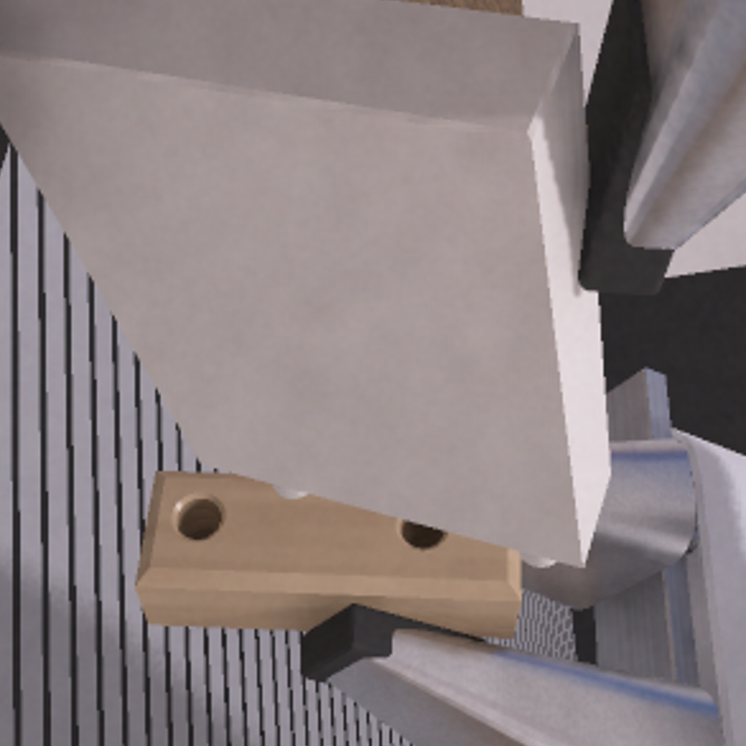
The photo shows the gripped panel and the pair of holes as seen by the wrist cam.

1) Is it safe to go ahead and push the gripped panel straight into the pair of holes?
Not yet. Swing the gripped panel's back end 10 degrees right, pivoting on its tip. Twist it 18 degrees counterclockwise, as seen from its back end. Move the gripped panel 14.1 mm left and 12.4 mm farther from the camera. Then slide it straight in.
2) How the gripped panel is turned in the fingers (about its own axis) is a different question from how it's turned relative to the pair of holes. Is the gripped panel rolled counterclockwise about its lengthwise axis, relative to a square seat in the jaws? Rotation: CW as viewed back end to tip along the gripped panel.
no
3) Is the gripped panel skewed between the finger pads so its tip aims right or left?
right
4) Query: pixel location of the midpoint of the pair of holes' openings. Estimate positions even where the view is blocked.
(310, 521)
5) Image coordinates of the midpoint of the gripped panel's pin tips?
(414, 512)
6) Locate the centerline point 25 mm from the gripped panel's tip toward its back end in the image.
(379, 409)
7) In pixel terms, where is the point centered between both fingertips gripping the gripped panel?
(289, 201)
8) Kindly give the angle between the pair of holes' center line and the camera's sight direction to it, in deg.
26
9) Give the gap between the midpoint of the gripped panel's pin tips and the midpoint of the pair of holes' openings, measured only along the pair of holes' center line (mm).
26.8
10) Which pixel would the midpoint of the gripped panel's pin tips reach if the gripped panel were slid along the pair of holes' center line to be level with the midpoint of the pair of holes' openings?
(410, 597)
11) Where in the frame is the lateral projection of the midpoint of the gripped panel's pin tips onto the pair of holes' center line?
(302, 429)
